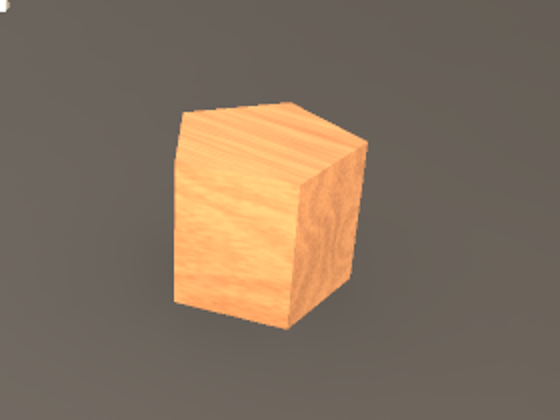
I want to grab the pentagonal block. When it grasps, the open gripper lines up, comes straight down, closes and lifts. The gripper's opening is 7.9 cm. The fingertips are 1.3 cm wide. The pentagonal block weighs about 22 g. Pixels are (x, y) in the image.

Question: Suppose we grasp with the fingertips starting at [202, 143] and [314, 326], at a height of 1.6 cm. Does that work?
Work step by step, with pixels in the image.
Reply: Way in: clear.
The fingers overlap it by 1.8 cm from their tips.
Width at the pads: 3.8 cm
Once gripped, the pads press on it head-on.
Weight: about 22 g
Center of mass: [258, 209], 0.3 cm horizontally from the middle of where it's gripped
The pads can hold that.
Answer: Yes.
